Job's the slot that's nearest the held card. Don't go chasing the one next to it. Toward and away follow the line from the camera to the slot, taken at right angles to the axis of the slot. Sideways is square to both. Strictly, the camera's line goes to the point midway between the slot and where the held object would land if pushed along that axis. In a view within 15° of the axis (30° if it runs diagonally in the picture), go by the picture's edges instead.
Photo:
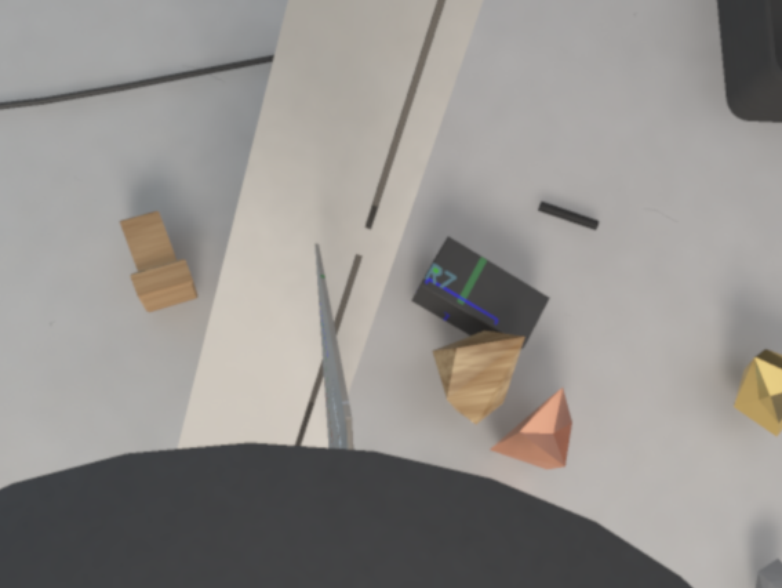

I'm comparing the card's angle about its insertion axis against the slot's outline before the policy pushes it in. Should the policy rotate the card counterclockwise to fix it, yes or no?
No.

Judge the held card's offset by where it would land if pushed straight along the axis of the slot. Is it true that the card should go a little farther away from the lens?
Yes

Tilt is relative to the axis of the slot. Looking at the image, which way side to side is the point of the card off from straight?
Left

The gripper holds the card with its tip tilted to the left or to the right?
The tip is tilted to the left.

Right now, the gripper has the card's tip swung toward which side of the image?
Left
